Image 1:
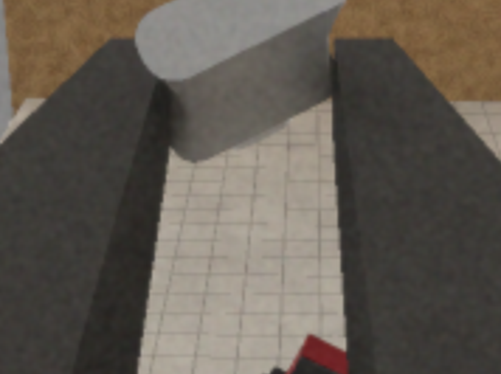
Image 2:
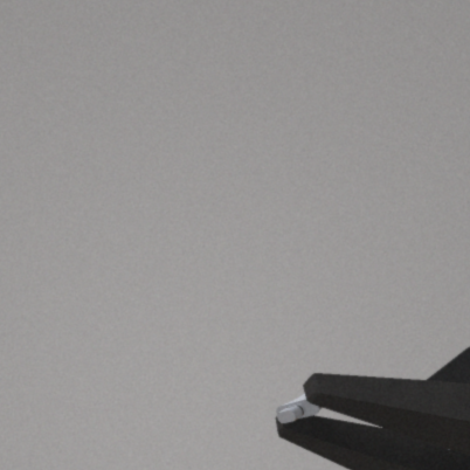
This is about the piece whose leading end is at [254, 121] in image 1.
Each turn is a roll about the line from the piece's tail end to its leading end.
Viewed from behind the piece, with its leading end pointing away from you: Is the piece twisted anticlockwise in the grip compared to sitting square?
yes

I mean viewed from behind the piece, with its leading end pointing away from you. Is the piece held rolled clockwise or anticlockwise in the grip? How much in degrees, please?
anticlockwise, 28 degrees

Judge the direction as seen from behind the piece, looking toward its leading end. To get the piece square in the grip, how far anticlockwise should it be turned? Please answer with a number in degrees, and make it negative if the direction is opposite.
-28

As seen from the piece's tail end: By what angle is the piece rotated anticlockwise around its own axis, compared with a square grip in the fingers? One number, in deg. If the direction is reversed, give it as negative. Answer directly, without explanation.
28
